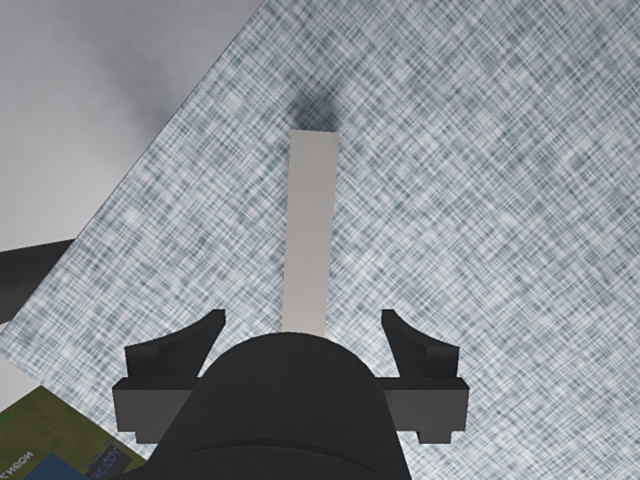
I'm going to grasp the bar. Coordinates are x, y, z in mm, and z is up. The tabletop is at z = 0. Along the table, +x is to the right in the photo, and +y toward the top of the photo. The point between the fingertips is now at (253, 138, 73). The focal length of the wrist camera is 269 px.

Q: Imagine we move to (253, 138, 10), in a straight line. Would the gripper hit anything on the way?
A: No

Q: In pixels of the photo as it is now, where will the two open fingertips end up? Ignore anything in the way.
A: (252, 281) and (363, 281)
